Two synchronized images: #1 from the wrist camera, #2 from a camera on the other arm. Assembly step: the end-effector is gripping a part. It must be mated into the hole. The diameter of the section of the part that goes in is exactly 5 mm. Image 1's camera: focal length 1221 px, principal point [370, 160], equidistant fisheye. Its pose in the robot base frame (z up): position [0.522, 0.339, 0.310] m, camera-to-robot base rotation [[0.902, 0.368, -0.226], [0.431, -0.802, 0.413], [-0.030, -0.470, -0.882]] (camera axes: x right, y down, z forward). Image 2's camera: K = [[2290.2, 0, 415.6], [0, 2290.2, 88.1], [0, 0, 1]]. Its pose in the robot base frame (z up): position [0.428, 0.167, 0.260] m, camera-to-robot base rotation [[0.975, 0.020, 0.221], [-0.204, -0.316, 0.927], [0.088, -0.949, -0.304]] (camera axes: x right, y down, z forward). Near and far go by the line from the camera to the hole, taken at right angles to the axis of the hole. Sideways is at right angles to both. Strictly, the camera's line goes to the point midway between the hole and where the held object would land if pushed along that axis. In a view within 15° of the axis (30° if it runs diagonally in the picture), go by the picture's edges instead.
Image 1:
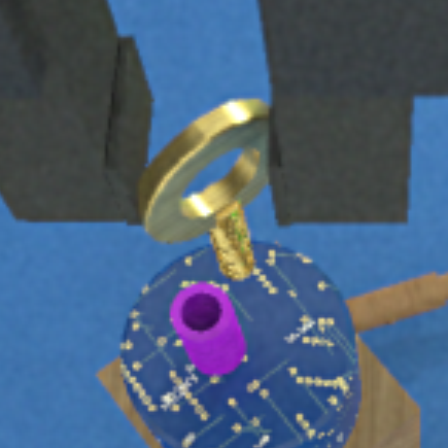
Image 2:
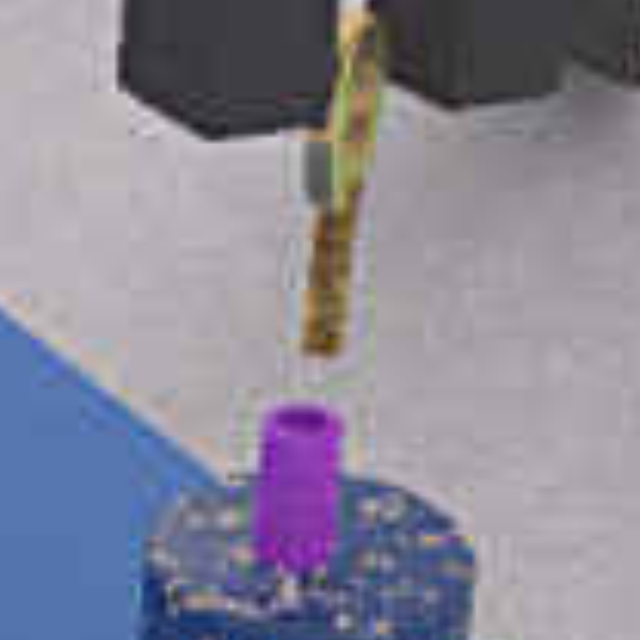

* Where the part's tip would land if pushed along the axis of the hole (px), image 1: [241, 277]
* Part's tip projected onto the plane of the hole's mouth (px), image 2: [317, 391]
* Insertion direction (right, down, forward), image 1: [0.03, 0.47, 0.88]
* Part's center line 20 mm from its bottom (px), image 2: [339, 176]
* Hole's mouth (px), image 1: [201, 311]

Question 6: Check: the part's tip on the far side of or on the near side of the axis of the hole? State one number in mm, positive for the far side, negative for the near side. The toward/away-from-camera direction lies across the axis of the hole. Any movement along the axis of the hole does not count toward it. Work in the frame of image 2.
7
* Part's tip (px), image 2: [321, 350]

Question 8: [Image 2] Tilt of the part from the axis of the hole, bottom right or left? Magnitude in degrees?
Left, 1°

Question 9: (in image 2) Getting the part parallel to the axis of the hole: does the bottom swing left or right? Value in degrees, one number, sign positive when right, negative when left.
1
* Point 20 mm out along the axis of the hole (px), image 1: [176, 254]
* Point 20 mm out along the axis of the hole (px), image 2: [317, 244]

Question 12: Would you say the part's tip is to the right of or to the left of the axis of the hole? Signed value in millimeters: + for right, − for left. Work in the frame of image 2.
1

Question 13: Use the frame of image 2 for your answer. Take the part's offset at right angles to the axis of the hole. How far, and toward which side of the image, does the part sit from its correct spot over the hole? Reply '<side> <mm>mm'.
right 1mm
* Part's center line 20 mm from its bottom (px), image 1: [220, 200]
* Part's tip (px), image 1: [237, 264]
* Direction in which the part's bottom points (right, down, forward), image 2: [-0.11, 0.95, 0.30]
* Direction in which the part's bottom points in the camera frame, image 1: [0.01, 0.46, 0.89]
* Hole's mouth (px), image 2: [302, 421]
